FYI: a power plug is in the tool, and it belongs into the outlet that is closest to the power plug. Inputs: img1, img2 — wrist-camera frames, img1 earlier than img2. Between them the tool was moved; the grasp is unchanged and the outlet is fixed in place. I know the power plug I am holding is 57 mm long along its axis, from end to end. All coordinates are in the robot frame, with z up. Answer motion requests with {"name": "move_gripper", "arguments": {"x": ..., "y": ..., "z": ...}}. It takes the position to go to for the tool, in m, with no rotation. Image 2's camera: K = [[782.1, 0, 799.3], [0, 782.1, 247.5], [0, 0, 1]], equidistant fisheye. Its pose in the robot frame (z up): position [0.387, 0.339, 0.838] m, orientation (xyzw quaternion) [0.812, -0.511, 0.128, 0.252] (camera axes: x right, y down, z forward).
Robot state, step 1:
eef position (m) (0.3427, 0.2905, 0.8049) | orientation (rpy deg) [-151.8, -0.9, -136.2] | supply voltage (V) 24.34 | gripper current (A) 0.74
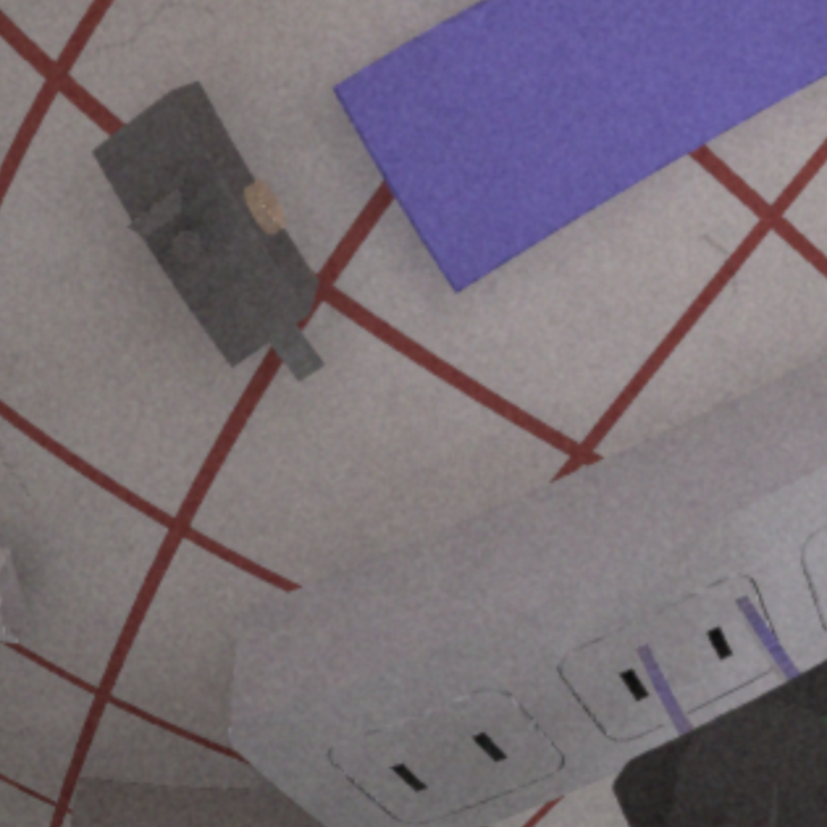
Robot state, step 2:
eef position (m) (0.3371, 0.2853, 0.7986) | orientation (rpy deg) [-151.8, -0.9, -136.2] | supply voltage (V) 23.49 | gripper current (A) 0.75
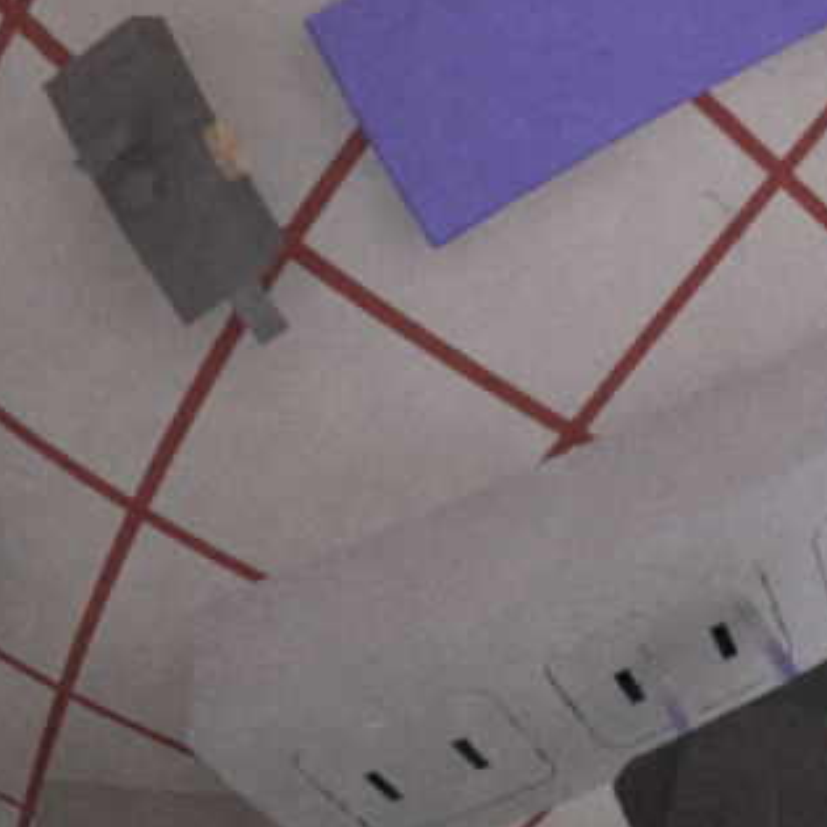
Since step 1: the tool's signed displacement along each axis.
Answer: (-0.0056, -0.0052, -0.0063)

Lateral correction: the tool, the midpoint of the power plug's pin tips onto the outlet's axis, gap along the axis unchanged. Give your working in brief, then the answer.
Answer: Now at (0.3371, 0.2853, 0.7986)
Move by (-0.0053, 0.0002, 0.0000)
x: 0.3371 - 0.0053 = 0.3318
y: 0.2853 + 0.0002 = 0.2855
z: 0.7986 + 0.0000 = 0.7986
=> {"name": "move_gripper", "arguments": {"x": 0.3318, "y": 0.2855, "z": 0.7986}}

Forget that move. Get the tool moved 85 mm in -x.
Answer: {"name": "move_gripper", "arguments": {"x": 0.2521, "y": 0.2853, "z": 0.7986}}

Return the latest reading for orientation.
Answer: [-151.8, -0.9, -136.2]
